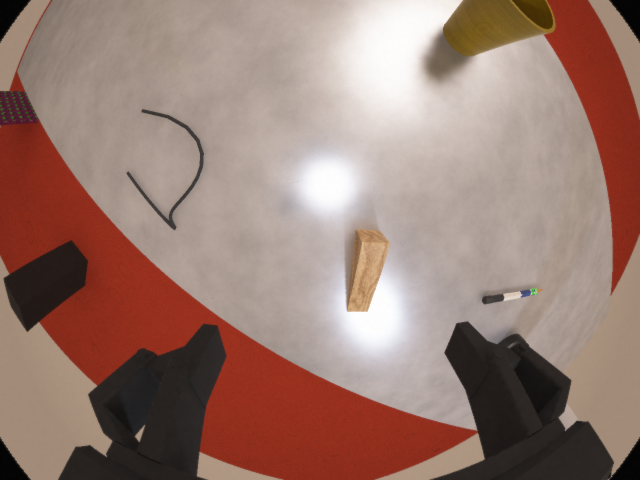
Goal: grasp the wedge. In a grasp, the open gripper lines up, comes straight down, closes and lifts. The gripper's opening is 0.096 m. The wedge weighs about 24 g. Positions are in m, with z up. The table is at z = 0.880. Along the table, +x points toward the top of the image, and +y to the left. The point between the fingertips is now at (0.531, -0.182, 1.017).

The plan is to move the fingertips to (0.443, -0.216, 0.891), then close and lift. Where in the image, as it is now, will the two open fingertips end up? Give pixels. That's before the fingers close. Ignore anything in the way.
(313, 320) and (402, 318)

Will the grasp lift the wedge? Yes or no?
No
